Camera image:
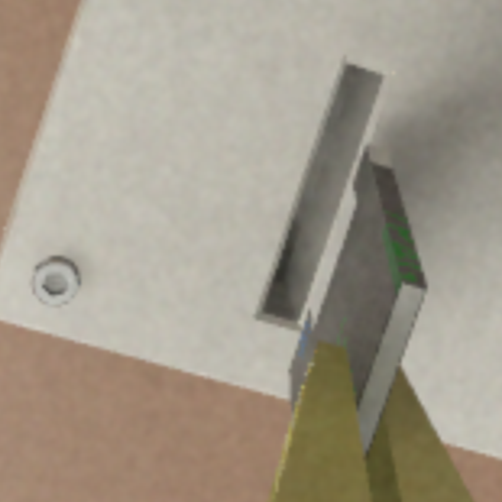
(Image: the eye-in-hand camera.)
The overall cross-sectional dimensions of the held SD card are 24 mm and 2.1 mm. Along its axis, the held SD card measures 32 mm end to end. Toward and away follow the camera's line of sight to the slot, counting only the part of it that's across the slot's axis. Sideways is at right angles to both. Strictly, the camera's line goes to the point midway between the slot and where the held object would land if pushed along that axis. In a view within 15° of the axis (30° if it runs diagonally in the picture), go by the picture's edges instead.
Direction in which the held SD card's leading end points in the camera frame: [-0.02, -0.18, 0.98]
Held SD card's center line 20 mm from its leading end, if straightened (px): (379, 337)
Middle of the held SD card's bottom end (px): (337, 260)
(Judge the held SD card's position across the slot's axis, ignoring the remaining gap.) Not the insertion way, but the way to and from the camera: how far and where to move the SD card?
5.8 mm closer to the camera
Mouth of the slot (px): (323, 195)
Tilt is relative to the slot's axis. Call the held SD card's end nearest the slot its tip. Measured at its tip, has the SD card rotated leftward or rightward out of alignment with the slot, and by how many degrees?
Rightward, 8°
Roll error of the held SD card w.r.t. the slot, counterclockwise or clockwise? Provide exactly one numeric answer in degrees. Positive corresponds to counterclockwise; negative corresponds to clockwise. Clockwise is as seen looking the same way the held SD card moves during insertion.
+1
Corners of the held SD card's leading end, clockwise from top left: (365, 142), (386, 149), (309, 374), (288, 368)
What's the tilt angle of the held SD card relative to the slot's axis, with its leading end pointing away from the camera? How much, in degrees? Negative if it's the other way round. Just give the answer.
-1
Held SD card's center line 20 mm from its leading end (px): (351, 355)
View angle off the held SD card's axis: 23 degrees
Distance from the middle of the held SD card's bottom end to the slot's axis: 6.1 mm
